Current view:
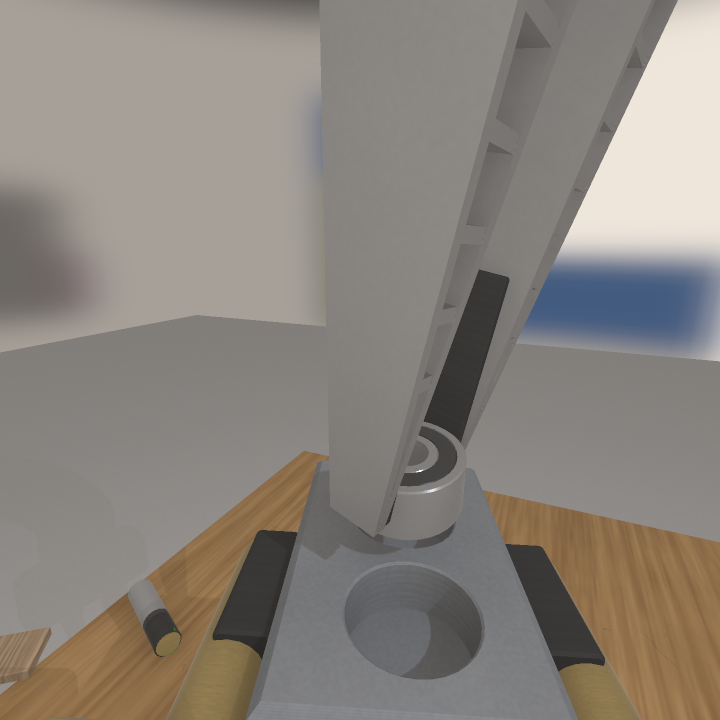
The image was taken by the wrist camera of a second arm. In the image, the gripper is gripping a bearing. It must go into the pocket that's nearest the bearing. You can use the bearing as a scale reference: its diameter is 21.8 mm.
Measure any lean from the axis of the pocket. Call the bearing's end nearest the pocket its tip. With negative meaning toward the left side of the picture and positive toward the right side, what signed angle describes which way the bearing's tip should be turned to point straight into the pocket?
-2°
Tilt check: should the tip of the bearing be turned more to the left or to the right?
left
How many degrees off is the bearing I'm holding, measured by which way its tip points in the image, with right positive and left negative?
2°
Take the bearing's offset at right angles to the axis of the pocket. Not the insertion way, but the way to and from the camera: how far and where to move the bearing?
9.2 mm farther from the camera
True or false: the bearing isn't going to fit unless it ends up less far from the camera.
False
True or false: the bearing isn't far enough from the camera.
True
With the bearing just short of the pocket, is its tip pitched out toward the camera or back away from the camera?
Back away from the camera
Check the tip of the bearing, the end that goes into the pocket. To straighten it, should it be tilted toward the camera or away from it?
Toward the camera
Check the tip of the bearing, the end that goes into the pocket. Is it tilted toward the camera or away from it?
Away from it
